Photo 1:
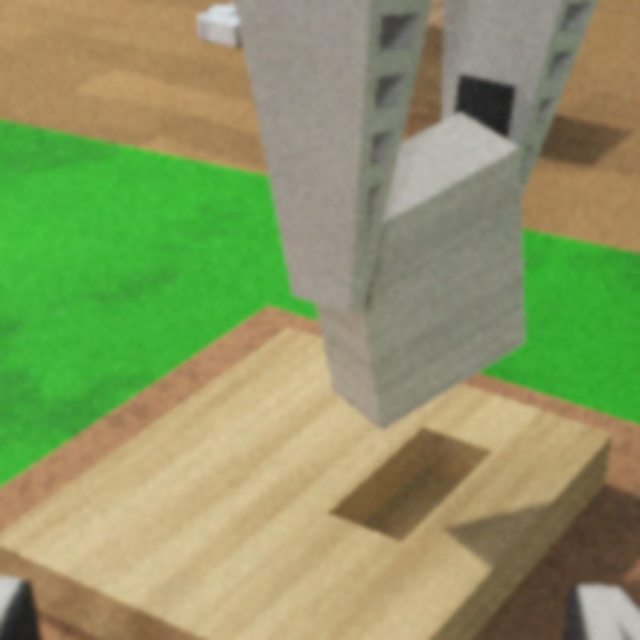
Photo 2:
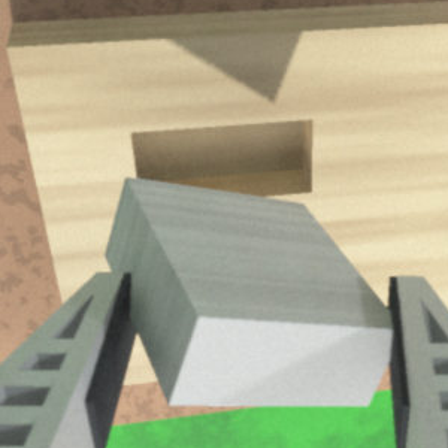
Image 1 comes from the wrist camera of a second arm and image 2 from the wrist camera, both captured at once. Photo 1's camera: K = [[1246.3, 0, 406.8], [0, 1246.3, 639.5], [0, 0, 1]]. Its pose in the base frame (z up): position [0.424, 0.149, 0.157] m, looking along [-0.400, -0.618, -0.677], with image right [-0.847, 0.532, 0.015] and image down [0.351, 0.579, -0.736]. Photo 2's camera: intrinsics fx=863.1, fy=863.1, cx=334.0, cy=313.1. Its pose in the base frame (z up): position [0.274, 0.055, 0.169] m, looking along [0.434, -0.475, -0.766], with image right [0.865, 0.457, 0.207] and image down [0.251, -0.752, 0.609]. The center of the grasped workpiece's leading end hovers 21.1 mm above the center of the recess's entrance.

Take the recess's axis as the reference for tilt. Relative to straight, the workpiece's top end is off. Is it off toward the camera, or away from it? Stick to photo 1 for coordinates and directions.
toward

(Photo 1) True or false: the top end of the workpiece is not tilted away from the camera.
True

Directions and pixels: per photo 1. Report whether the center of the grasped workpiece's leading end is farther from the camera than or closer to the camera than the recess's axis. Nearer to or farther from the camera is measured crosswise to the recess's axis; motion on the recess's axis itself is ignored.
Farther

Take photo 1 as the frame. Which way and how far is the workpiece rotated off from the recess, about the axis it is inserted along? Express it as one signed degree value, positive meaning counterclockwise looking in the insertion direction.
-21°

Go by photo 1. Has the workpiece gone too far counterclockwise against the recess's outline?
No

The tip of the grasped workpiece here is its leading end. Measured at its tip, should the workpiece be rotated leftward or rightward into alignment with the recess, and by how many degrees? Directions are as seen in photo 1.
Leftward, 6°

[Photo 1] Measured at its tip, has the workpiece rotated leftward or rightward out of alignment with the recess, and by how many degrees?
Rightward, 6°

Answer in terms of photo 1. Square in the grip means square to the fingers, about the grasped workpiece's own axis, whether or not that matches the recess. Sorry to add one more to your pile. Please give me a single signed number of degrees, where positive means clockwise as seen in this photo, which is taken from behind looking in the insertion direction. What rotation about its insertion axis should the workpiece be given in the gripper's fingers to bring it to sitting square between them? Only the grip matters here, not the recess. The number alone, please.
-21

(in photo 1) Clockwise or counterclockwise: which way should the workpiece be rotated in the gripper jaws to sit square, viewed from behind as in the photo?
Counterclockwise

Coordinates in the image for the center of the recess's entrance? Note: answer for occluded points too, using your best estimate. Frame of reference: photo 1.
(413, 481)

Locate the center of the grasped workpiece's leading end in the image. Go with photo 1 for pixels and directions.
(429, 366)

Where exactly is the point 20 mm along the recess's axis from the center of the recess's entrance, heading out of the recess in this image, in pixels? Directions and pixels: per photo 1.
(415, 386)

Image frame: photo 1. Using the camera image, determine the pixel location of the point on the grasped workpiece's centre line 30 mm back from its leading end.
(413, 220)

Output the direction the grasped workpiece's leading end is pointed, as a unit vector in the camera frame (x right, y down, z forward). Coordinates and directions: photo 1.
[0.10, 0.60, 0.80]

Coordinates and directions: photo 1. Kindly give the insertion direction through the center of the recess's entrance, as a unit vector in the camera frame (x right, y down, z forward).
[-0.01, 0.74, 0.68]

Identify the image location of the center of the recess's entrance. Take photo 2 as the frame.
(225, 164)

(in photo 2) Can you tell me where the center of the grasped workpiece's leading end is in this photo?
(207, 228)

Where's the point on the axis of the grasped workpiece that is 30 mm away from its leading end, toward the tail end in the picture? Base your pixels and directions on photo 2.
(270, 331)

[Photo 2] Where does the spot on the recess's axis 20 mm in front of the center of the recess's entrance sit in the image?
(238, 219)

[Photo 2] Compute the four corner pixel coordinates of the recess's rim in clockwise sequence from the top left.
(130, 132), (312, 119), (312, 192), (140, 207)

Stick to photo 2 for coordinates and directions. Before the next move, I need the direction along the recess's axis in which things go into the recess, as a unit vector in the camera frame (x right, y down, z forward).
[-0.21, -0.61, 0.77]

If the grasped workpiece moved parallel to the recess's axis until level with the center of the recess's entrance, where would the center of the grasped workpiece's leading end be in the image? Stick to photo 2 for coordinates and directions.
(196, 168)

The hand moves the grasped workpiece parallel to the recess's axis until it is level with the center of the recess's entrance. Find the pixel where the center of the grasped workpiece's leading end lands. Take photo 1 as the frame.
(426, 466)
